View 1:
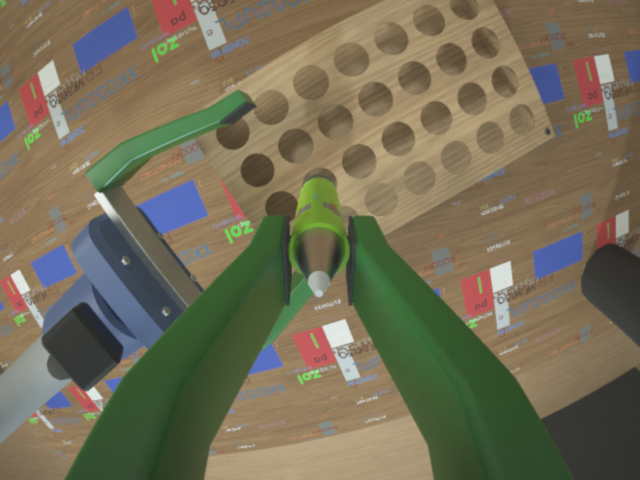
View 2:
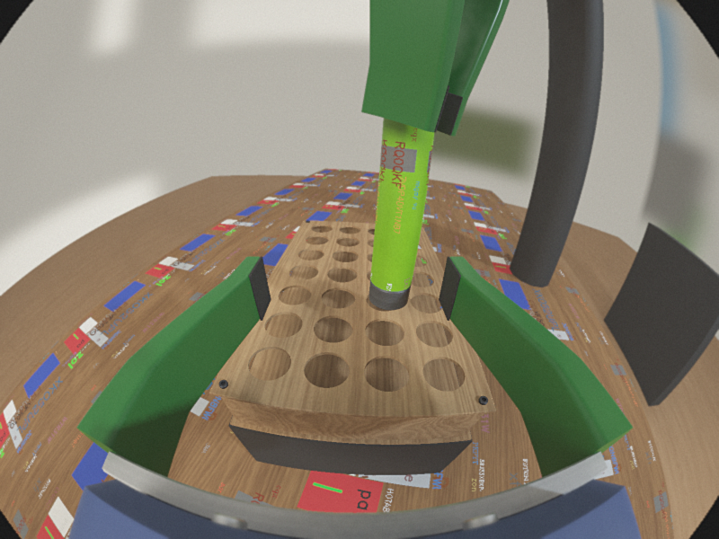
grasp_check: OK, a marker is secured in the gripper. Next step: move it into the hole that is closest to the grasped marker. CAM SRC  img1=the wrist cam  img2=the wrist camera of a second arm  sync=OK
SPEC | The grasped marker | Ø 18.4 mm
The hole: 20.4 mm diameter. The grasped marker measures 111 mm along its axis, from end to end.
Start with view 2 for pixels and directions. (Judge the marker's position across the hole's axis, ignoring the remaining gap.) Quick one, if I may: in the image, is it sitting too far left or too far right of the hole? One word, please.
left
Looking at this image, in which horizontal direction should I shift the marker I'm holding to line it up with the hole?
To the right.
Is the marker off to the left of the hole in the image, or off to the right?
It's off to the left.
